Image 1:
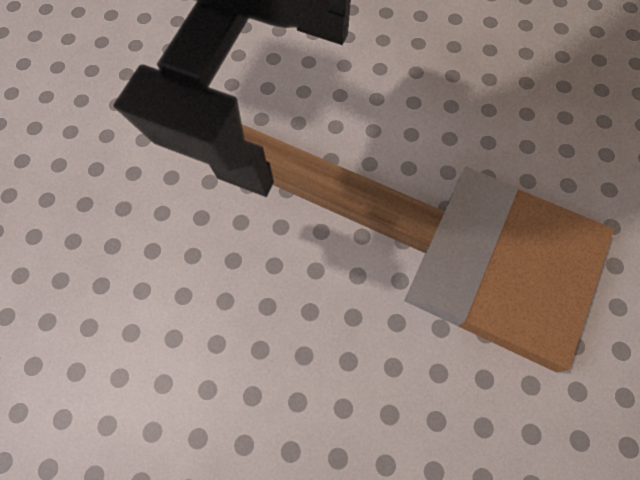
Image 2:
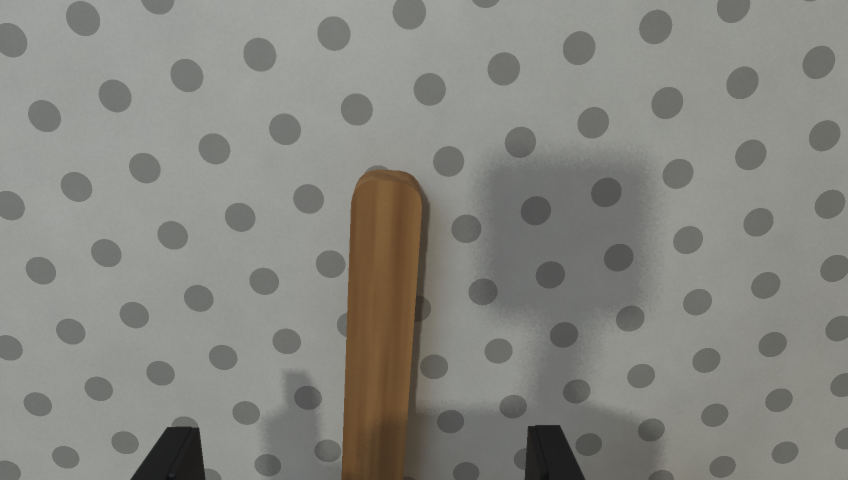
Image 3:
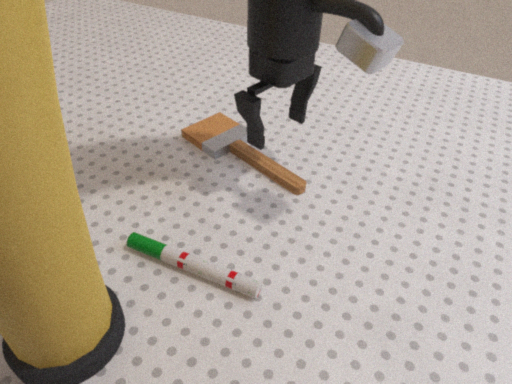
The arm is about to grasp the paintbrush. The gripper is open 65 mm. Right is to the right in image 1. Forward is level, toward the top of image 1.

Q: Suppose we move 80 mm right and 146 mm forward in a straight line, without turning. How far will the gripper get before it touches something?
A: All the way
